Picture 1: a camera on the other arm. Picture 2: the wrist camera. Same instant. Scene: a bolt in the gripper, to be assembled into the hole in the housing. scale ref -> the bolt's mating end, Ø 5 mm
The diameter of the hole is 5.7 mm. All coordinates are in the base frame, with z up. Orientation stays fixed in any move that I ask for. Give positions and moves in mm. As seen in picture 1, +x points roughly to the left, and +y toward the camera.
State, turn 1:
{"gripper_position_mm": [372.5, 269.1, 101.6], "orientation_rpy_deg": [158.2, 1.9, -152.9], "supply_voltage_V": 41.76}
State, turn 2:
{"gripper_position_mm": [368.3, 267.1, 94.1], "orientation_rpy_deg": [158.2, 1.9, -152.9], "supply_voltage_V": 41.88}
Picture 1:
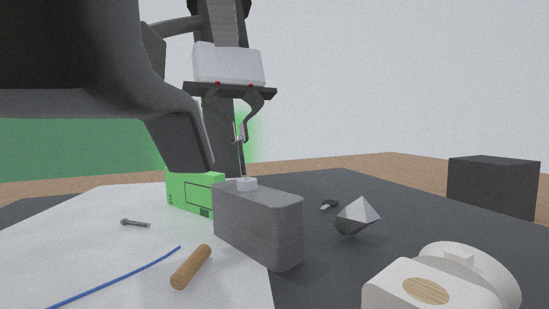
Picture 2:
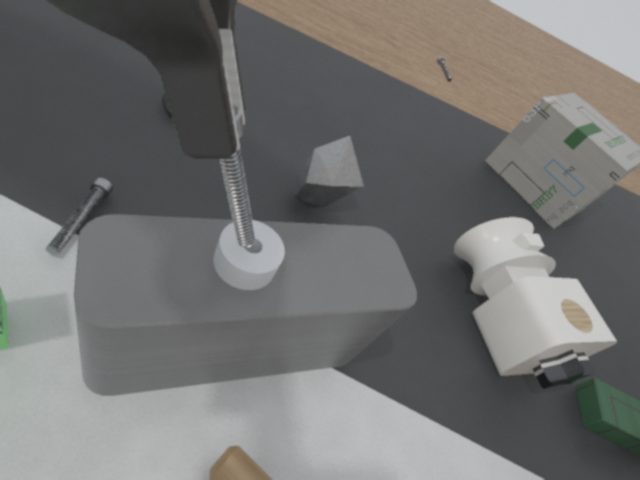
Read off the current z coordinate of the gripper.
94.1 mm

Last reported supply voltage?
41.88 V

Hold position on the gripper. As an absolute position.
[368.3, 267.1, 94.1]

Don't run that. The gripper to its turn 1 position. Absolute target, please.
[372.5, 269.1, 101.6]
